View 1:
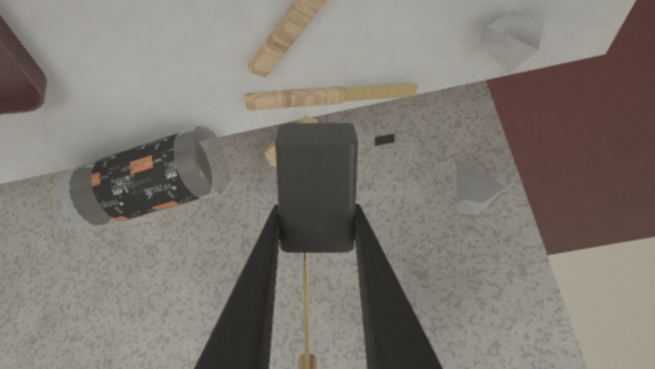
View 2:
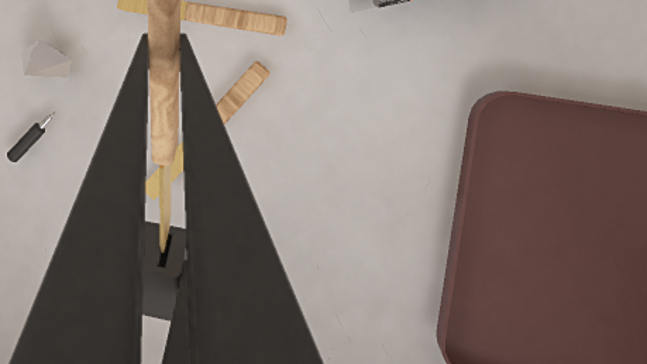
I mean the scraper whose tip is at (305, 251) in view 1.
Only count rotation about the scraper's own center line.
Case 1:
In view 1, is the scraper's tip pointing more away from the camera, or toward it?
toward
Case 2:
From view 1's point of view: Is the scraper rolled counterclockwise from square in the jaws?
yes
